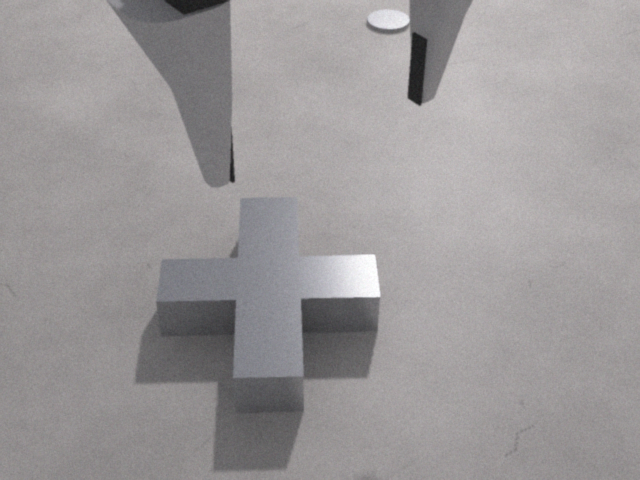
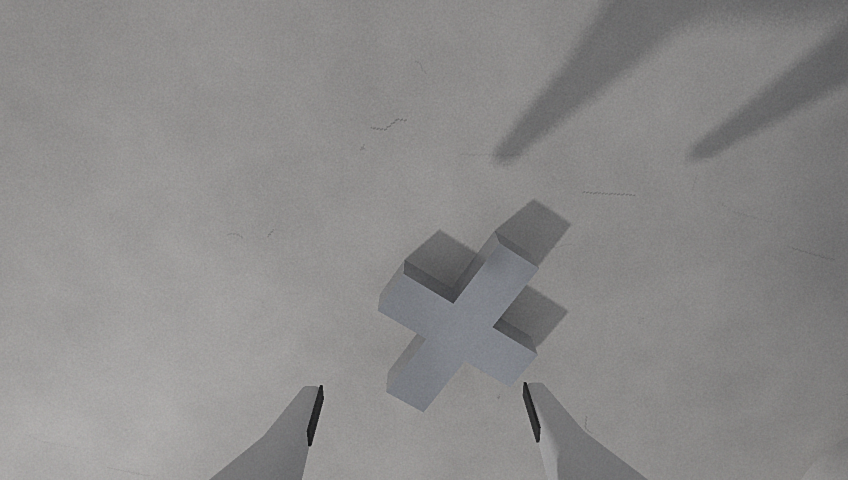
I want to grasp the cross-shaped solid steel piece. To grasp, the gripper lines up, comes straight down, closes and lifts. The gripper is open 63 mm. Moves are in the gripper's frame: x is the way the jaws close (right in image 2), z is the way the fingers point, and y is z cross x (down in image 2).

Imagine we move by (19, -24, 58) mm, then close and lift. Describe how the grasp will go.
It slips out as the fingers close.

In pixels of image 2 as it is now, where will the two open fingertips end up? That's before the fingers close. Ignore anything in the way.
(391, 253) and (547, 251)
